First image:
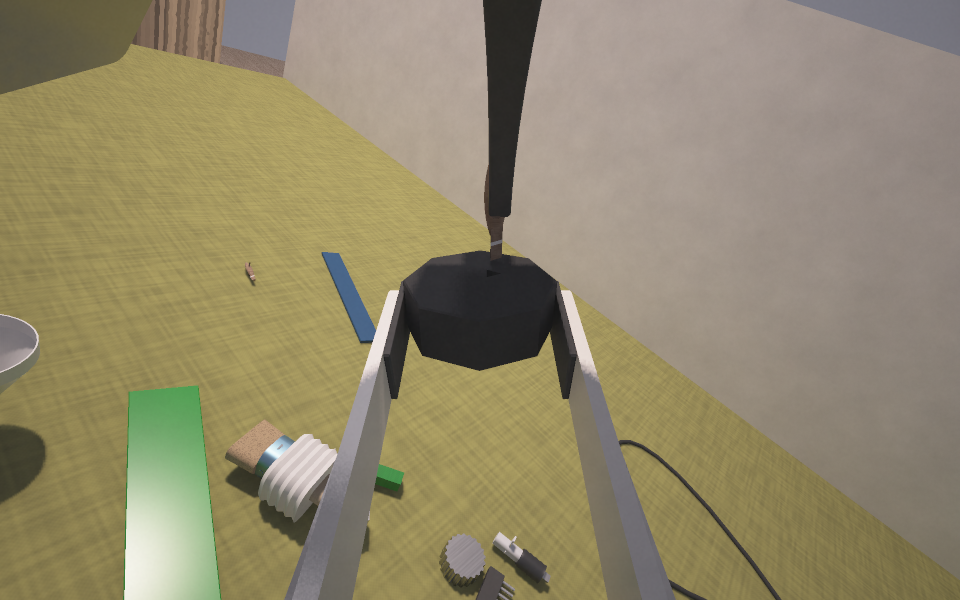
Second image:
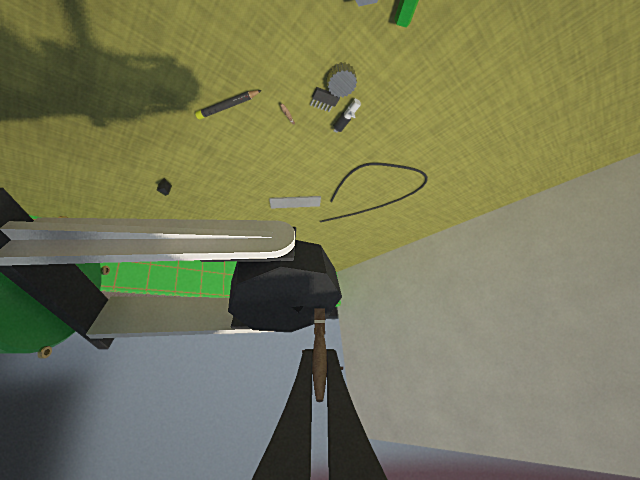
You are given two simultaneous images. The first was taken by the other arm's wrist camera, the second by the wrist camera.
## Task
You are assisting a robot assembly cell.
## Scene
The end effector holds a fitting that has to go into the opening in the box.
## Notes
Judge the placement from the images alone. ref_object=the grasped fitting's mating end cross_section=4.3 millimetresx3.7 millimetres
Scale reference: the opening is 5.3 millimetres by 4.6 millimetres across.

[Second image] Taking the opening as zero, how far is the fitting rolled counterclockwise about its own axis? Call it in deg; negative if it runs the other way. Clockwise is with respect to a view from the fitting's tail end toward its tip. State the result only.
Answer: 0

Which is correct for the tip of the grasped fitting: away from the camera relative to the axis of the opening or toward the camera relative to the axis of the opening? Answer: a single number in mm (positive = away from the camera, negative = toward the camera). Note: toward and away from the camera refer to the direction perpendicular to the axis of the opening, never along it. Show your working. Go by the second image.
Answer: The second image: tip at [319, 309], opening at [298, 308]
The first image: tip at [494, 257], opening at [491, 273]
Let g be the gap along the axis, d the offset away from the second image's camera, and s the offset to the right in the second image
s ≈ 8.8 mm
In the second image it looks 1.6 mm out along the axis: 0.84 g + 0.54 d - 0.02 s = 1.6
In the first image it looks 0.6 mm across the axis (right is positive): 1.0 d - 0.07 s = 0.6
Solving: g = 1.3 mm, d = 1.2 mm
Answer: 1.2

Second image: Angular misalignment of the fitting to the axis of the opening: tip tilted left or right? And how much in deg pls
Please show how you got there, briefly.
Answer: Tip at [319, 309]
30 mm back along its center line: [319, 388]
If it were straight, that would be at [332, 387]
The difference has a component of 13.3 px left
At about 2.98 px/mm, that's 13.3 / 2.98 = 4.5 mm
Its tail end leans asin(4.5 / 30) = 9° that way, so its tip points right
Answer: right, 9°
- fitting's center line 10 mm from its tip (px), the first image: [494, 229]
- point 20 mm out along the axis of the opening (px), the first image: [492, 209]
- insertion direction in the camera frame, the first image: [0.00, 0.87, 0.49]
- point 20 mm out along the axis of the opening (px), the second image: [303, 356]
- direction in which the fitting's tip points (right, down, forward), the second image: [0.00, -0.69, 0.72]
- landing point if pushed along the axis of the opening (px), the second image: [319, 307]
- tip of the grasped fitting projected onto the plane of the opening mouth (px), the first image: [493, 261]

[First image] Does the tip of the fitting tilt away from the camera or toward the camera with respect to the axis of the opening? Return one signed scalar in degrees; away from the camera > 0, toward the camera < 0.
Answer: 9

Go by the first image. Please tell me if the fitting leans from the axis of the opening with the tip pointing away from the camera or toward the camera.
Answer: away
